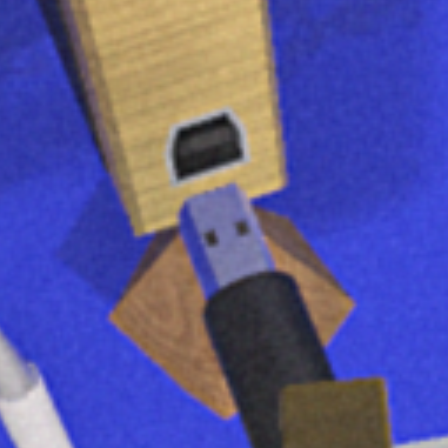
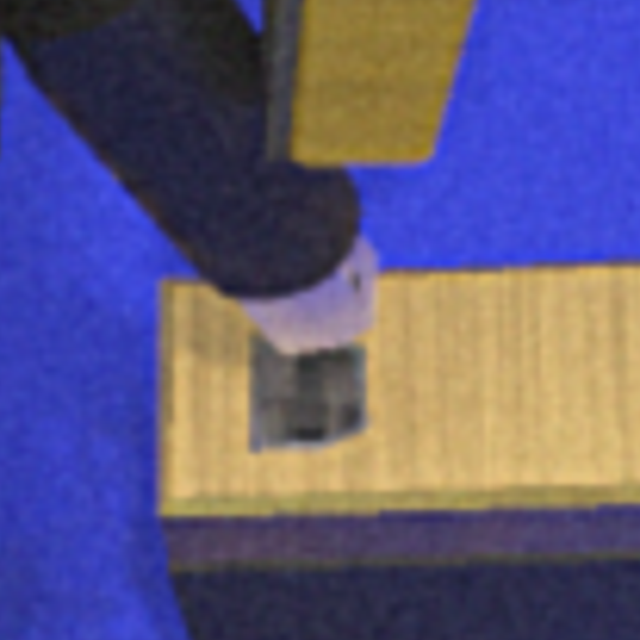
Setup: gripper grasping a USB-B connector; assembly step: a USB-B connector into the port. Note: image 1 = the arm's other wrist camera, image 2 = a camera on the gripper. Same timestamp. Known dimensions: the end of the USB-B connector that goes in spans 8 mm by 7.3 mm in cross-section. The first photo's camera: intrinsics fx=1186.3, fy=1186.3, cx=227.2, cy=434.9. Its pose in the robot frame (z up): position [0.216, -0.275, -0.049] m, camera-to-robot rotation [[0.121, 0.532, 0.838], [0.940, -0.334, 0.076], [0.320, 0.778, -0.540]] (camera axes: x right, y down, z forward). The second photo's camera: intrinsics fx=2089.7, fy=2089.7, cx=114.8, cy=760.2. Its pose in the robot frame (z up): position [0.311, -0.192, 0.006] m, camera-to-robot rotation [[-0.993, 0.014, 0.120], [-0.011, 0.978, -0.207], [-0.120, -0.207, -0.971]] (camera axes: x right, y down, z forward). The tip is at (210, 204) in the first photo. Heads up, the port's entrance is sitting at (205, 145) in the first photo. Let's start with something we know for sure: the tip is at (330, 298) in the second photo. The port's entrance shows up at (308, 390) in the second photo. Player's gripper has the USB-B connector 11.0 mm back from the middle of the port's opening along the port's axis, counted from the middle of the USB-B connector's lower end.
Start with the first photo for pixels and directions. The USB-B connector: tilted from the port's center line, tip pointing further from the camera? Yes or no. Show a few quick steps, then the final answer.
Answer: If it were straight, the USB-B connector would be seen about 47° from end-on
It's seen about 63° from end-on
Its back end leans 63 - 47 = 16° further from the camera, so its tip points nearer to the camera
So: no
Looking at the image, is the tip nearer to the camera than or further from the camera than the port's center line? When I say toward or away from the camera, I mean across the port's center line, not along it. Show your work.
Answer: The first photo: tip at (210, 204), port at (205, 145)
The second photo: tip at (330, 298), port at (308, 390)
Let g be the gap along the axis, d the offset away from the first photo's camera, and s the offset to the right in the first photo
s ≈ -2.4 mm
In the first photo it looks 5.9 mm out along the axis: 0.7 g + 0.72 d + 0.01 s = 5.9
In the second photo it looks 2.2 mm across the axis (right is positive): -0.99 d + 0.12 s = 2.2
Solving: g = 11.0 mm, d = -2.5 mm
So: nearer
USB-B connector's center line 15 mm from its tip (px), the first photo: (257, 321)
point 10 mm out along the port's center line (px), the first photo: (233, 202)
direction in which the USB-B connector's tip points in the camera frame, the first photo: [-0.34, -0.90, 0.29]
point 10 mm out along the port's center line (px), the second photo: (304, 340)
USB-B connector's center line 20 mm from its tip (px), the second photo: (239, 178)
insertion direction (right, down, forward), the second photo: [0.12, 0.21, 0.97]
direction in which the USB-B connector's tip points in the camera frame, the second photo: [0.39, 0.20, 0.90]
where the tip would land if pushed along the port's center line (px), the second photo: (333, 357)
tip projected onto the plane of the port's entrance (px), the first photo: (181, 140)
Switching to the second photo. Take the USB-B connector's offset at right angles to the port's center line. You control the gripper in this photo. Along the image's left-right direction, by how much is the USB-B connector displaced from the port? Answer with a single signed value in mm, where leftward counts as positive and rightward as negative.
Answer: -2.1 mm
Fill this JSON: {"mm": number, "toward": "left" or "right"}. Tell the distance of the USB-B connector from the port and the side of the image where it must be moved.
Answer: {"mm": 2.1, "toward": "left"}
